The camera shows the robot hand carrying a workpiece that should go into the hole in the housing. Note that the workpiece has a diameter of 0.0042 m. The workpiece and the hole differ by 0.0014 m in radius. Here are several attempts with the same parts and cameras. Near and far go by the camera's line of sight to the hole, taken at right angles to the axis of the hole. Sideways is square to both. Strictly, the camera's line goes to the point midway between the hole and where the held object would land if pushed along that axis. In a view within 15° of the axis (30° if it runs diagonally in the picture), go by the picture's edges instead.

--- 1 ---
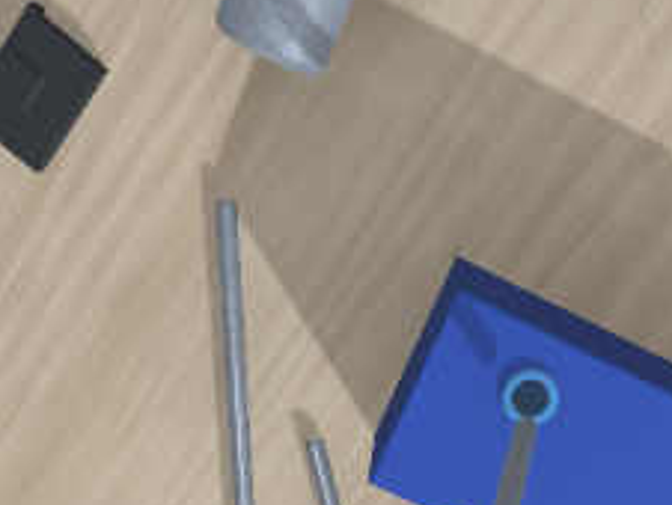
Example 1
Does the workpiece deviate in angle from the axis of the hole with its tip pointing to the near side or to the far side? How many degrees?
0.7 degrees to the near side
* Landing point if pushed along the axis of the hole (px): (523, 418)

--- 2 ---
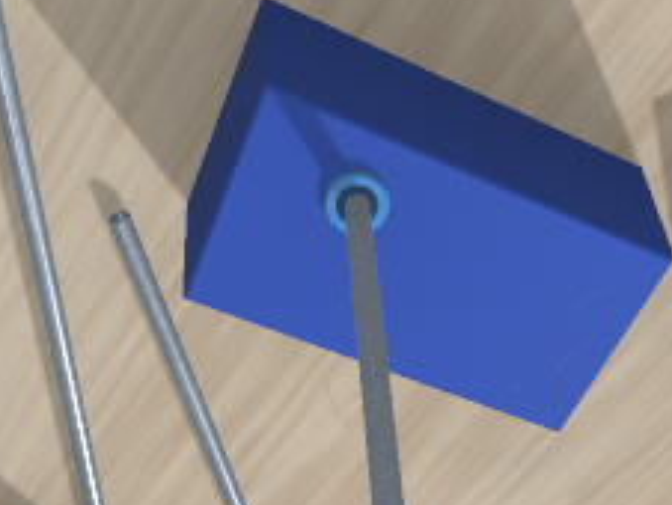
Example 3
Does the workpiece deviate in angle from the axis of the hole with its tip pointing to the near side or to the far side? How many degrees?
0.0 degrees
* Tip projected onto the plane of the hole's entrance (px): (357, 205)

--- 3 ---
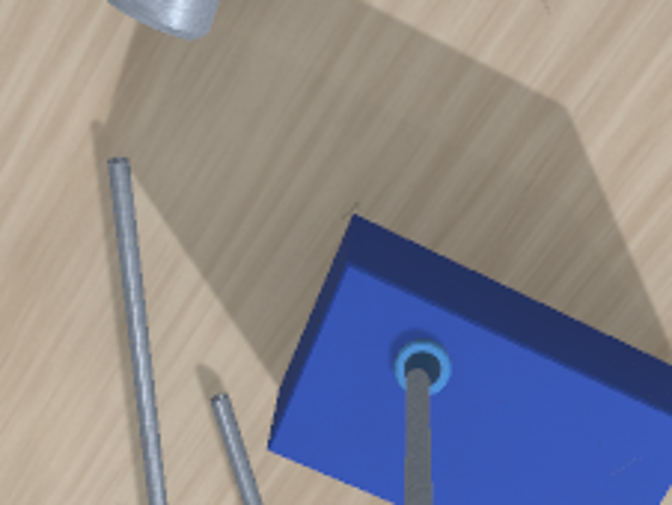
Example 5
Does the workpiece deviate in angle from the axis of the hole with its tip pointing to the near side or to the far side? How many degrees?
0.0 degrees
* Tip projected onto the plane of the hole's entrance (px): (417, 357)

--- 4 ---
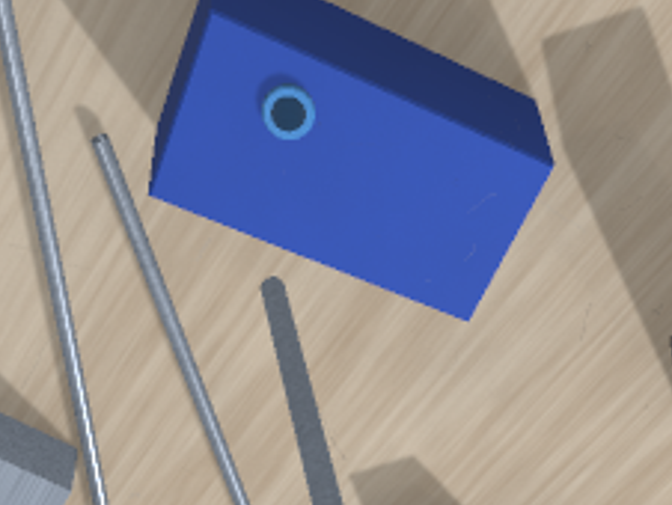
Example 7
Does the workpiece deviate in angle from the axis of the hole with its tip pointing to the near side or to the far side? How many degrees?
4.2 degrees to the far side
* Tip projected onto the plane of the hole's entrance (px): (272, 120)

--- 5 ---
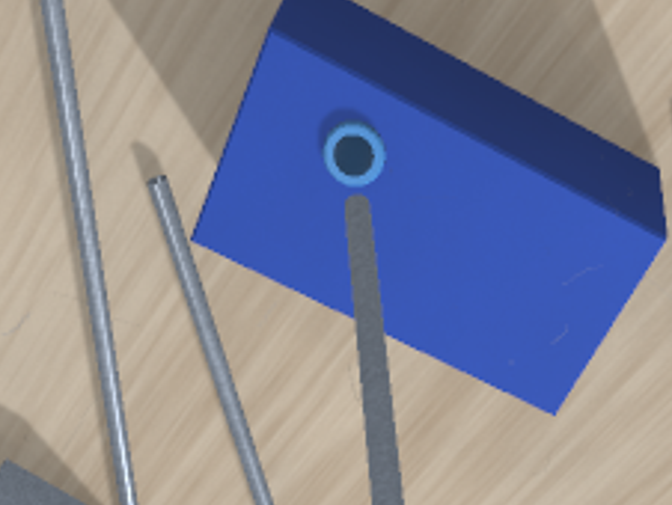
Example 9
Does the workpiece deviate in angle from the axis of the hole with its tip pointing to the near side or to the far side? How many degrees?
3.6 degrees to the near side
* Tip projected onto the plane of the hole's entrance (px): (367, 168)

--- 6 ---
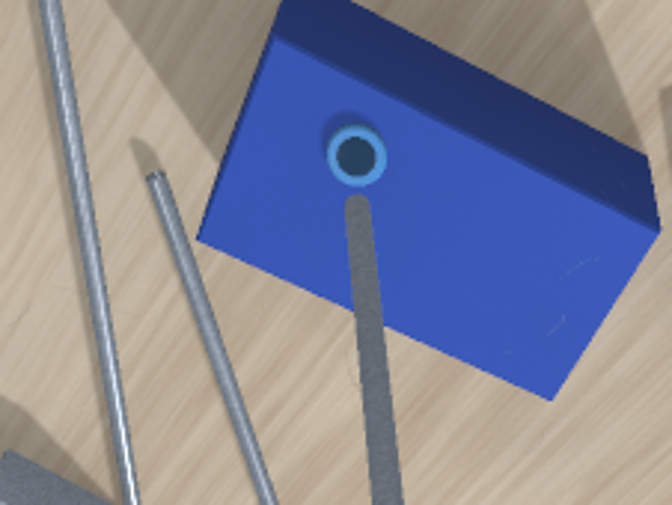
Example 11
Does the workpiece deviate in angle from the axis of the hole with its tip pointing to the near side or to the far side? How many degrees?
2.8 degrees to the near side
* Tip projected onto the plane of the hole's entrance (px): (365, 150)

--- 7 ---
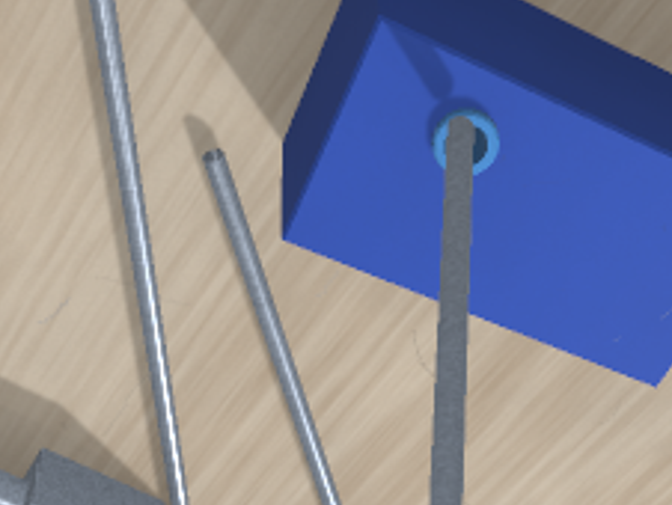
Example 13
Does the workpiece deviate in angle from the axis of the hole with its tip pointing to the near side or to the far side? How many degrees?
3.4 degrees to the near side
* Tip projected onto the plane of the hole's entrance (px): (459, 122)

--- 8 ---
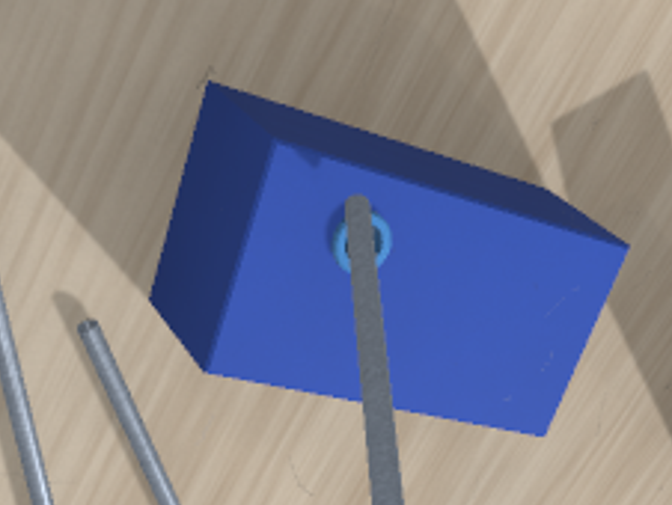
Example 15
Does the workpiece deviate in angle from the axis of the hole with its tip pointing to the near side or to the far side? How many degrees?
9.3 degrees to the far side
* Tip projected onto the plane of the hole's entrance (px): (348, 198)
